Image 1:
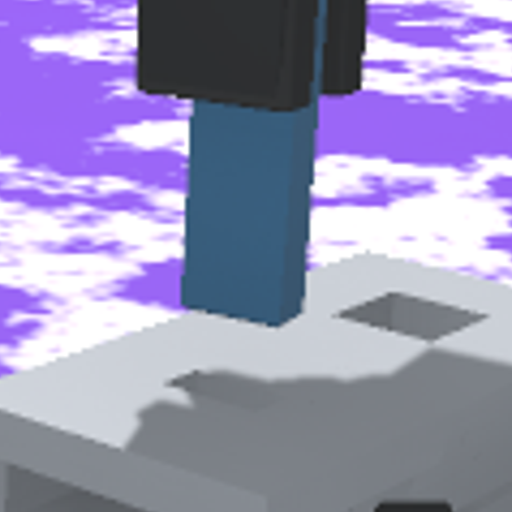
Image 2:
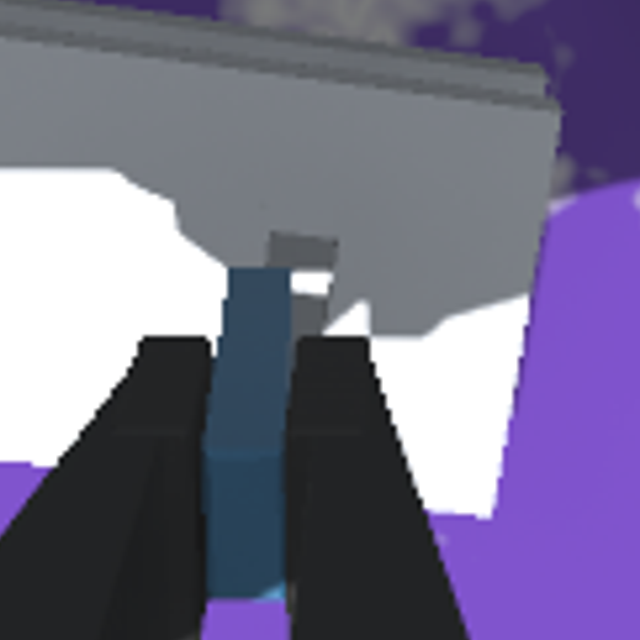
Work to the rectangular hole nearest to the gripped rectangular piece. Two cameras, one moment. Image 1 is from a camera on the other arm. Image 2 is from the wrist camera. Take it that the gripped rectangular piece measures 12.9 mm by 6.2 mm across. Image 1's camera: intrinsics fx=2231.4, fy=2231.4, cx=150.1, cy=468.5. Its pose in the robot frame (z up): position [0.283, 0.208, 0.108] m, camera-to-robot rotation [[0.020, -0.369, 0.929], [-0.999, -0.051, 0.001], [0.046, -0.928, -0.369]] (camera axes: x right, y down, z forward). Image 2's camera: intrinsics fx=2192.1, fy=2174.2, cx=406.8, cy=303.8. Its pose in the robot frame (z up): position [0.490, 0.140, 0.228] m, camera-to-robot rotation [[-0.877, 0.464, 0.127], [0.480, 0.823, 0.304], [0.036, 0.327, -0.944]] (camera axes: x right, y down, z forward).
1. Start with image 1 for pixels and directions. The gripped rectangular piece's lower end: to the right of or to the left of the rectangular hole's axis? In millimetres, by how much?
right, 1.3 mm

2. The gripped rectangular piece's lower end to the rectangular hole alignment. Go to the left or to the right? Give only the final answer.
left

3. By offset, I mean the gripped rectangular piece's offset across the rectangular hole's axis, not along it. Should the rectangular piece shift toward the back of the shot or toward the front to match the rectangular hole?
Toward the front

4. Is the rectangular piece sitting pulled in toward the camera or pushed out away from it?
Pushed out away from the camera, 2.8 mm.

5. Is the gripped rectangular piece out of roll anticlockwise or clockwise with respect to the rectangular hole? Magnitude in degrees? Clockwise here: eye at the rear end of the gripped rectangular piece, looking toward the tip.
anticlockwise, 8°
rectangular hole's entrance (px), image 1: (225, 390)
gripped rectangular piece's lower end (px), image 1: (241, 312)
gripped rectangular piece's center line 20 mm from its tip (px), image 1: (252, 143)
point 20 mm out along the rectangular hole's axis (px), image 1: (235, 223)
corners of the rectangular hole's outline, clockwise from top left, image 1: (161, 383), (196, 370), (289, 397), (255, 412)
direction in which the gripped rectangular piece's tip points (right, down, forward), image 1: [-0.05, 0.93, 0.37]
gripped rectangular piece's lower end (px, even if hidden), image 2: (261, 329)
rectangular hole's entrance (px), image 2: (295, 298)
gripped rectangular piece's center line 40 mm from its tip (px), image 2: (247, 500)
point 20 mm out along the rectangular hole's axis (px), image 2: (292, 369)
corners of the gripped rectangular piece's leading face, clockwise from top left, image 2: (233, 271), (287, 271), (289, 385), (236, 386)
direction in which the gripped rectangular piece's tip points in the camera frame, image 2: [-0.04, -0.33, 0.94]
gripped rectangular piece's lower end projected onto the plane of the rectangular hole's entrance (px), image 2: (263, 300)
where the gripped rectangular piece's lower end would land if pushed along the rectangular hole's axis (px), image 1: (236, 383)
